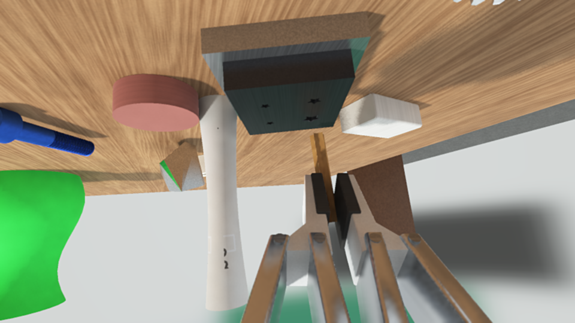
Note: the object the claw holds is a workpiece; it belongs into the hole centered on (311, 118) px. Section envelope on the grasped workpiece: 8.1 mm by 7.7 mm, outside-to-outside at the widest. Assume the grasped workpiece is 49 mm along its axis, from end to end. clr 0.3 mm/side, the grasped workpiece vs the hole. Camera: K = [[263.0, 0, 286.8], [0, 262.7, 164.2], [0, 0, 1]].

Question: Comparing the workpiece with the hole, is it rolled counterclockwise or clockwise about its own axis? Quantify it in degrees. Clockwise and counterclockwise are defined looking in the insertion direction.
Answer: Can't tell exactly from this view: somewhere between 8 deg clockwise and 25 deg counterclockwise. I'd look again from closer, or from another side.
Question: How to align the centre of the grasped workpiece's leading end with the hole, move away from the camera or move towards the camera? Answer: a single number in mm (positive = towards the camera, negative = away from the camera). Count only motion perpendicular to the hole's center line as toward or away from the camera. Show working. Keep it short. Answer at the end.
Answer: Tip at (317, 134), hole at (311, 118)
Gap along the axis ≈ 6.2 mm
Pushed straight in, it lands at (315, 123)
Its miss has a component of 5.5 px away from the camera
Scale that way ≈ 0.6 px/mm
Offset = 5.5 / 0.6 = 9.2 mm
So: +9.2
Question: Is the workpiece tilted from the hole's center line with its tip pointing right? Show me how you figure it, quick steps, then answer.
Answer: Tip at (317, 134)
30 mm back along its center line: (325, 187)
If it were straight, that would be at (323, 187)
The difference has a component of 2.3 px right
At about 1.87 px/mm, that's 2.3 / 1.87 = 1.2 mm
Its back end leans asin(1.2 / 30) = 2° that way, so its tip points left
So: no
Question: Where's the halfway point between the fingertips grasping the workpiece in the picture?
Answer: (327, 191)
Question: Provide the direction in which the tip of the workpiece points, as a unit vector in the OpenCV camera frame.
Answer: [-0.14, -0.97, 0.18]
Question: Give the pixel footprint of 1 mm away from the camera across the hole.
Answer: 0.6
